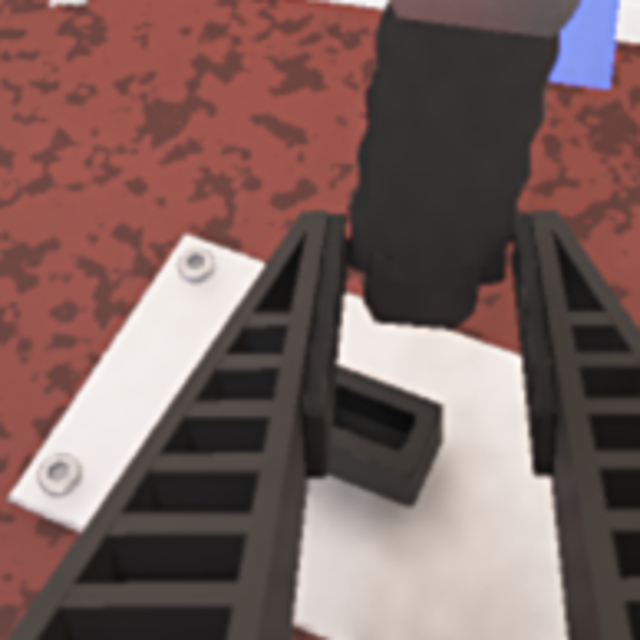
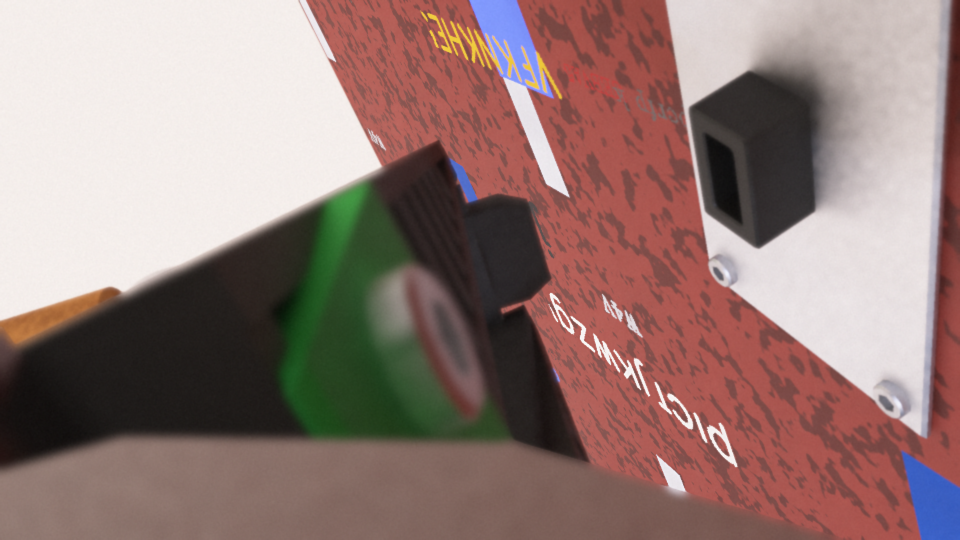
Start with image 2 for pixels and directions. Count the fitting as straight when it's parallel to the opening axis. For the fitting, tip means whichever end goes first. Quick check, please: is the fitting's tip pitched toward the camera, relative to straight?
Yes

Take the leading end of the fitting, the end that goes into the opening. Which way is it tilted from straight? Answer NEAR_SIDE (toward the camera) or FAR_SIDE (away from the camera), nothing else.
NEAR_SIDE

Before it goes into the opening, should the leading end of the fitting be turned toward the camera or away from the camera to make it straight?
away

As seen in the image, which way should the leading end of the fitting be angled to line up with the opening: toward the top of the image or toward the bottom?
top

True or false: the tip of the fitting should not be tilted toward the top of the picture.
False

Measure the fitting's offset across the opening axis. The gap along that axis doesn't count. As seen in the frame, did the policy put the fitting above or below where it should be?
Above

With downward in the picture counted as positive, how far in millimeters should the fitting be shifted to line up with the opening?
+6.5 mm

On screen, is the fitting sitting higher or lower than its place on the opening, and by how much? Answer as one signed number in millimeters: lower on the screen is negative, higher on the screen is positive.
+6.5 mm

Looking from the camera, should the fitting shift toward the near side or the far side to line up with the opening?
Far side

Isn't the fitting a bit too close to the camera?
Yes

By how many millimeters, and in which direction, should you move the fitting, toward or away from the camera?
3.2 mm away from the camera
